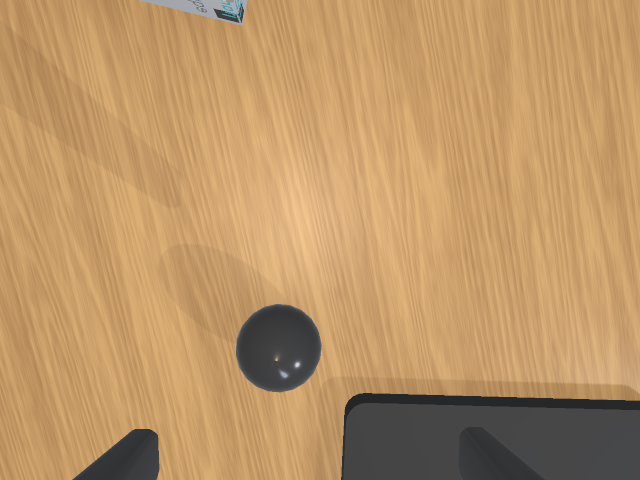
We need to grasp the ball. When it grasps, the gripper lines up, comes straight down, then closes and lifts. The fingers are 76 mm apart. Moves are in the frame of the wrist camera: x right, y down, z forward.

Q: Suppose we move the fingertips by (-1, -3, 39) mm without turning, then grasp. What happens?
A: It slips out as the fingers close.
